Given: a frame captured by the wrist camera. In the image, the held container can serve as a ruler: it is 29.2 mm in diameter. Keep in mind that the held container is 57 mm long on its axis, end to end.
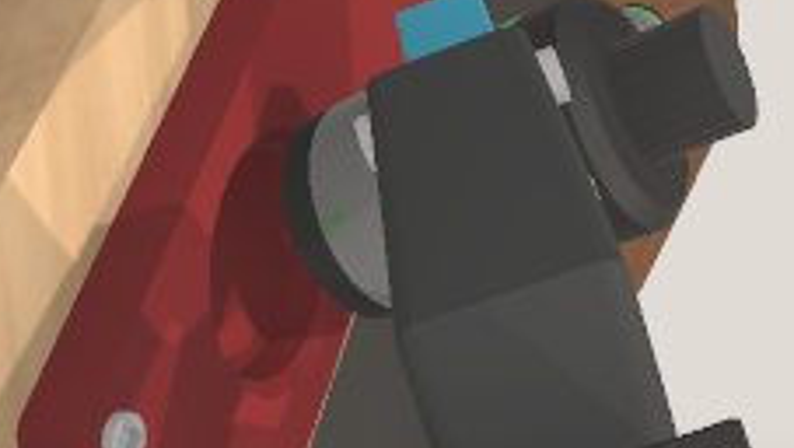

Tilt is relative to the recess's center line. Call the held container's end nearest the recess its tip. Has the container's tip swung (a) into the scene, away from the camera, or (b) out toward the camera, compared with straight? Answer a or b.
a

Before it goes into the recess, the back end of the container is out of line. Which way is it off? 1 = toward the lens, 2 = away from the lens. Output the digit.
1

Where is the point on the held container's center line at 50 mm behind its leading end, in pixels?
(674, 88)

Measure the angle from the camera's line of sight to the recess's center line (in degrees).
61°

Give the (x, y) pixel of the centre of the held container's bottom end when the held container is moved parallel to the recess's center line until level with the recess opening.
(314, 217)

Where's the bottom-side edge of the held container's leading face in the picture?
(364, 308)

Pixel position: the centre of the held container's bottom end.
(346, 218)

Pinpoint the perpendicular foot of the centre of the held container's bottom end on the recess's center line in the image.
(316, 265)

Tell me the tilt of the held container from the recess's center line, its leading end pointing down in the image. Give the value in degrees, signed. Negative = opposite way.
18

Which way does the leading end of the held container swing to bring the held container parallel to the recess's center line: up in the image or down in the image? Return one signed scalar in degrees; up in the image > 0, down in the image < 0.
18

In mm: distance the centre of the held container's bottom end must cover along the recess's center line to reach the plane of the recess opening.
5.0 mm

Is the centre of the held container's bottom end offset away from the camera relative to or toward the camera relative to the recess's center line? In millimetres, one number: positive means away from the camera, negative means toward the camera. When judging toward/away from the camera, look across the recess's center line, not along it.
8.4

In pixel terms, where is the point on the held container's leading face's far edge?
(400, 215)

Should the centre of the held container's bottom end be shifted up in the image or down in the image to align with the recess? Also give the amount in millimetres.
down, 6.4 mm

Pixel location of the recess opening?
(282, 263)
